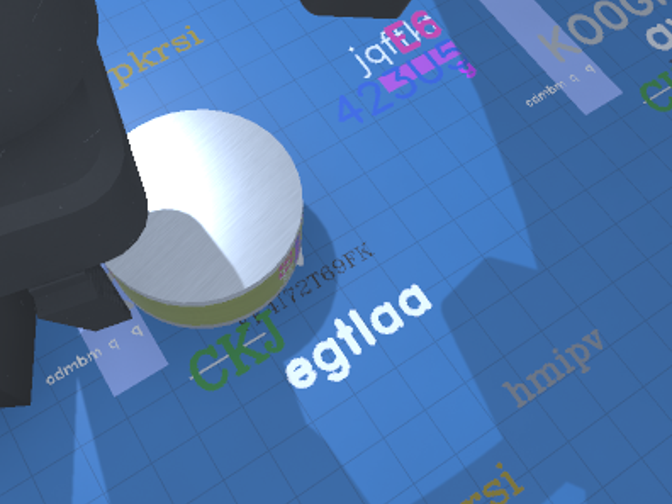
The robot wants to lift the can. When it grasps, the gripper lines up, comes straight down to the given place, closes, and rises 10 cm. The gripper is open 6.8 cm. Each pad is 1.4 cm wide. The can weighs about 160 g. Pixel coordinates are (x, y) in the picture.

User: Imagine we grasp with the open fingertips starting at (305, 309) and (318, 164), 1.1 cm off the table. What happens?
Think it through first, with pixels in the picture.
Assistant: Way in: clear.
The fingers overlap it by 2.4 cm from their tips.
They only catch its edge, so the first finger pushes it aside.
Answer: A finger catches its edge, and pushes it aside.
